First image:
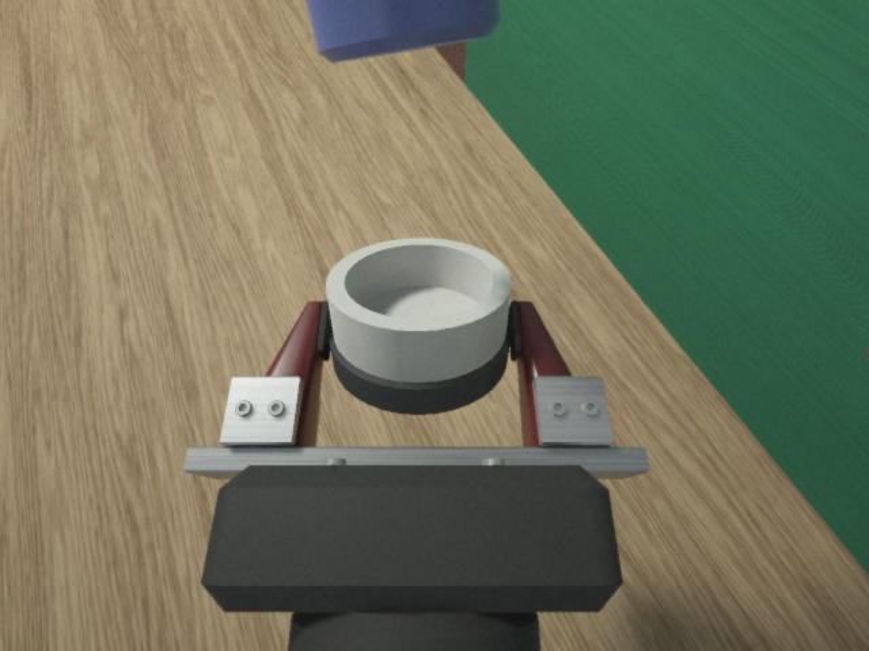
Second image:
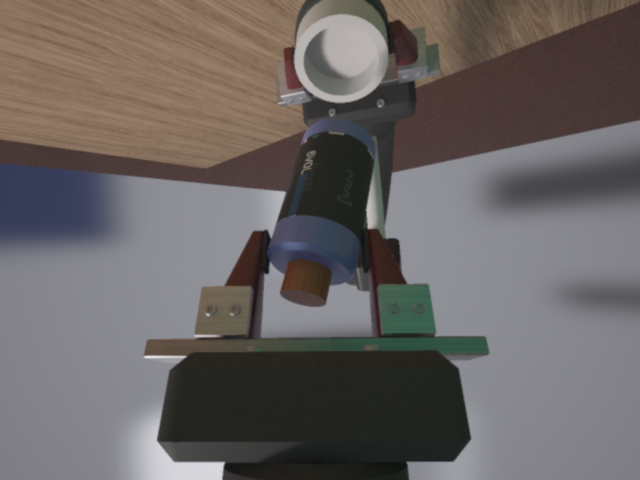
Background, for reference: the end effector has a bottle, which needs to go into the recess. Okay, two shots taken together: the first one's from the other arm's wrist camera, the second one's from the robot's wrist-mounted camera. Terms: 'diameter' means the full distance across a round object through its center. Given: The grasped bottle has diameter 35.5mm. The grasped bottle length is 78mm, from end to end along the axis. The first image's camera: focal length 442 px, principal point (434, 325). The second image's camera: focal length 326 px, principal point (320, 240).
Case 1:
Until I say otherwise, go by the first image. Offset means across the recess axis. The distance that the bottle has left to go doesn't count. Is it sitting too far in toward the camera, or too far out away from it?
Too far in toward the camera
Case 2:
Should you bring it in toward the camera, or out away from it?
Out away from it
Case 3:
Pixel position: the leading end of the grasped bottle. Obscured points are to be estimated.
(410, 49)
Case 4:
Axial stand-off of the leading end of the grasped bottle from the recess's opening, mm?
53.6 mm
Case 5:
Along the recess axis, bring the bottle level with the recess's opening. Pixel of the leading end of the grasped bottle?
(416, 285)
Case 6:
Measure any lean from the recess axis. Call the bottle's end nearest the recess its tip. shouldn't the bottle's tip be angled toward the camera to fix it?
no
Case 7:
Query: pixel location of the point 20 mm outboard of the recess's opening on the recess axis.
(417, 206)
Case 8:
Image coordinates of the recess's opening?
(419, 276)
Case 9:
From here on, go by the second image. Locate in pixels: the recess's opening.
(340, 64)
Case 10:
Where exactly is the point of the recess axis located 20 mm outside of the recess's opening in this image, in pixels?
(340, 89)
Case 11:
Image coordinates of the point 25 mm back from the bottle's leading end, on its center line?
(329, 186)
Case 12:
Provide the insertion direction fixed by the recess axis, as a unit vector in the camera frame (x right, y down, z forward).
[0.05, -0.89, 0.45]
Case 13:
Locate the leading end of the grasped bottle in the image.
(339, 145)
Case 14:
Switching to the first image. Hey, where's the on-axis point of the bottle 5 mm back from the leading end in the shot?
(406, 19)
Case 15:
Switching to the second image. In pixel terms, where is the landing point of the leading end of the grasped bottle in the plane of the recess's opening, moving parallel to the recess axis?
(341, 72)
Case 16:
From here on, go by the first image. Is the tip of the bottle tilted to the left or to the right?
The tip is tilted to the right.
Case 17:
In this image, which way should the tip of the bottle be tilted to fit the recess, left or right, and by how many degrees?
Left, 8 degrees
